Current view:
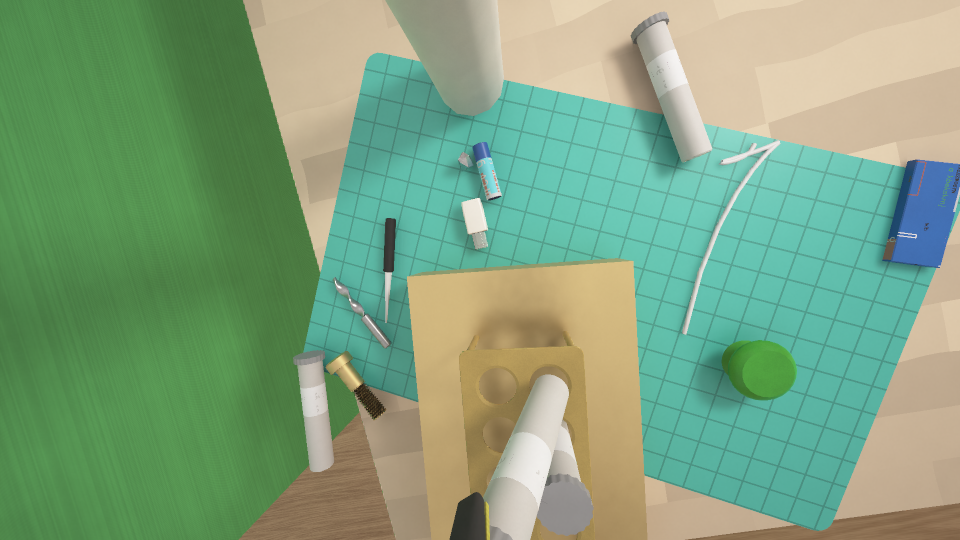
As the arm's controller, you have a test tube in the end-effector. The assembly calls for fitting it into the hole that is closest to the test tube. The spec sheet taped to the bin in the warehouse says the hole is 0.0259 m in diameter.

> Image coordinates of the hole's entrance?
[548, 385]
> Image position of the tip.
[551, 389]
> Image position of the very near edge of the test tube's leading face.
[548, 375]
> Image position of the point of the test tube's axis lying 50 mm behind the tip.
[532, 442]
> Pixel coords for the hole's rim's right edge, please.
[568, 382]
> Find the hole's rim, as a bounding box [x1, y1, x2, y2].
[529, 366, 568, 404]
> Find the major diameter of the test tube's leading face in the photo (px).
33 px
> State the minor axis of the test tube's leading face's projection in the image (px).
26 px
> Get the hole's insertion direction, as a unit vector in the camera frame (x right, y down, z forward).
[0.12, -0.07, 0.99]
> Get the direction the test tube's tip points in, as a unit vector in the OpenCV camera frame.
[0.39, -0.23, 0.89]
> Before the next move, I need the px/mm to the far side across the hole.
1.5
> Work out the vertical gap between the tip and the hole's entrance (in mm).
6.3 mm
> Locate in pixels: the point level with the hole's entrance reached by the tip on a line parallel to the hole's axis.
[550, 385]
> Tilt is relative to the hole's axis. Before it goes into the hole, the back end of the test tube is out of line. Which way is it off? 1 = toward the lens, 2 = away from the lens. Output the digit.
2
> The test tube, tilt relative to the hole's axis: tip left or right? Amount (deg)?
Right, 17°
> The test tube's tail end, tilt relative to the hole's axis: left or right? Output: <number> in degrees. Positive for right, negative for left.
-17
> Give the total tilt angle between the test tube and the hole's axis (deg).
19°
